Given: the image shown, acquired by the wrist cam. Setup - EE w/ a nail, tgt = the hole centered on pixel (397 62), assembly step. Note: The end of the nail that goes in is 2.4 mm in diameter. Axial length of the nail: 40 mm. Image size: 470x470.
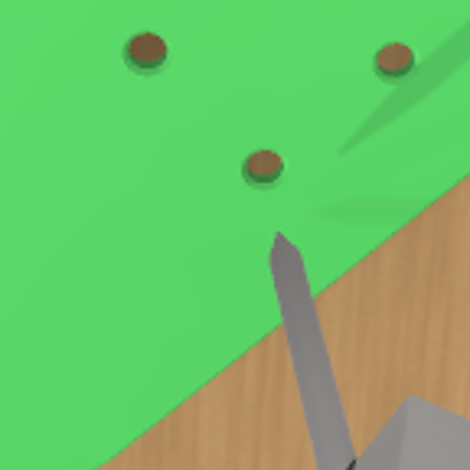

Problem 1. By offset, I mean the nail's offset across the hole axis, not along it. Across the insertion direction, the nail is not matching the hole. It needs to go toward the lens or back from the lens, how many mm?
Toward the lens, 9 mm.
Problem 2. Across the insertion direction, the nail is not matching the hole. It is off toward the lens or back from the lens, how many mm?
Back from the lens, 9 mm.
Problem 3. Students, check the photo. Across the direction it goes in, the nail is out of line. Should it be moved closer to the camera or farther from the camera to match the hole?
Closer
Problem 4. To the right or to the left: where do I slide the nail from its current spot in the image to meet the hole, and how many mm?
To the right, 12 mm
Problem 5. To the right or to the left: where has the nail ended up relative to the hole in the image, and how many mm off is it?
To the left, 12 mm
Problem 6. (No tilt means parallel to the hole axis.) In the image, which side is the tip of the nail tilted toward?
Left
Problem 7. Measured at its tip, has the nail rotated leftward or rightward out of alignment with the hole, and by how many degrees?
Leftward, 2°
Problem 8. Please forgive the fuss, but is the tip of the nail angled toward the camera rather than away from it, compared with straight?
Yes
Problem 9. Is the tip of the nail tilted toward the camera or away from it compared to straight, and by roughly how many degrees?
Toward the camera, 2°
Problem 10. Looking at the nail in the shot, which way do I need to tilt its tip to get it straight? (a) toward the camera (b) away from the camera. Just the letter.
b
